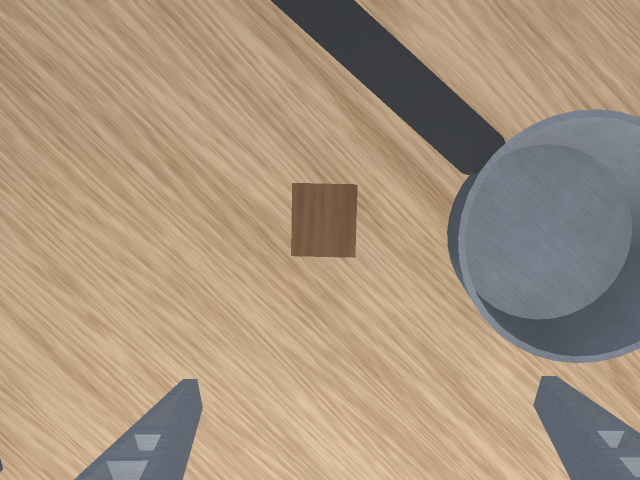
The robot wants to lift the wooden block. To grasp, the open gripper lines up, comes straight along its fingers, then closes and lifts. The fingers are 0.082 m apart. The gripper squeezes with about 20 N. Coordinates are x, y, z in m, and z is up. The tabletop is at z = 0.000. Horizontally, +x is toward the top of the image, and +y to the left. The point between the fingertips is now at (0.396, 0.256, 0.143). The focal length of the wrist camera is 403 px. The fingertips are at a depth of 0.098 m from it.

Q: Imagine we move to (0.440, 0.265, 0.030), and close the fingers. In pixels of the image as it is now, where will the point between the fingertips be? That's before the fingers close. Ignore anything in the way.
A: (326, 205)

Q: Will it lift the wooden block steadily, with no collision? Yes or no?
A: Yes
